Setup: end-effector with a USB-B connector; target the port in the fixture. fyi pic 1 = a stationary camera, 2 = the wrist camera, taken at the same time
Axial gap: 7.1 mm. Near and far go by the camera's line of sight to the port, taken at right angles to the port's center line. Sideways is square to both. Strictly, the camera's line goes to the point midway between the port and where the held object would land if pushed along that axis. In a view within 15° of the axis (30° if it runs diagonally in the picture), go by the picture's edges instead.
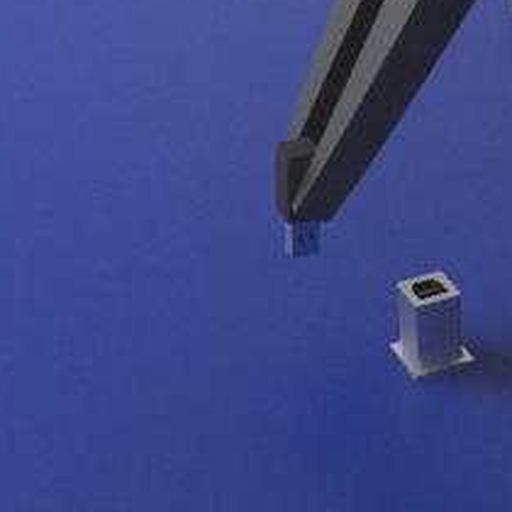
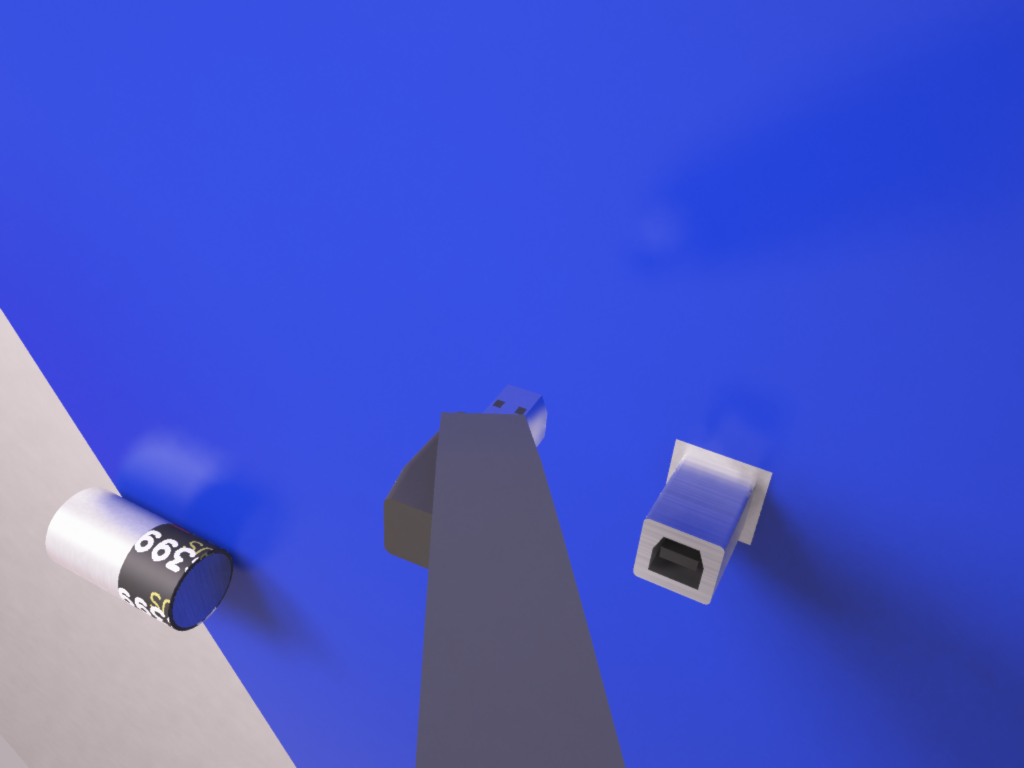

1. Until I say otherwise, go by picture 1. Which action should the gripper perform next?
Swing the USB-B connector's tail end 3.0 degrees to the left, pivoting on its tip. Move the USB-B connector 34 mm to the right and 12 mm nearer to the camera. Then push it straight in.
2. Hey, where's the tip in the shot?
(301,249)
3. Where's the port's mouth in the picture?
(428,288)
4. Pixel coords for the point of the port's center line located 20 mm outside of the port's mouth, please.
(424,226)
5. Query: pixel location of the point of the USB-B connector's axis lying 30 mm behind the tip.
(299,154)
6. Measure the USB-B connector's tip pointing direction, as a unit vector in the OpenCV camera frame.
[0.03, 0.90, 0.43]
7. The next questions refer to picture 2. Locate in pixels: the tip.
(523,408)
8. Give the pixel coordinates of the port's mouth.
(677,561)
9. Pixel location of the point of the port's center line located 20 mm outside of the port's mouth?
(633,644)
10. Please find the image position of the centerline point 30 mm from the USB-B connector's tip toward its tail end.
(426,525)
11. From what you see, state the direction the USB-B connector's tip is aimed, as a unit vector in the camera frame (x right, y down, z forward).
[0.41, -0.47, 0.78]
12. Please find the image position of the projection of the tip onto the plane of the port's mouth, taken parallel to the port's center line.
(543,387)
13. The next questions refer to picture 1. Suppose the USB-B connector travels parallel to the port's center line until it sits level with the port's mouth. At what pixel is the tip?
(303,271)
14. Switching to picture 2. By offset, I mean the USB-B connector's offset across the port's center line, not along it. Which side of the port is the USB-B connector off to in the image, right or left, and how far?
Left, 33 mm
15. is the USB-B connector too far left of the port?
yes
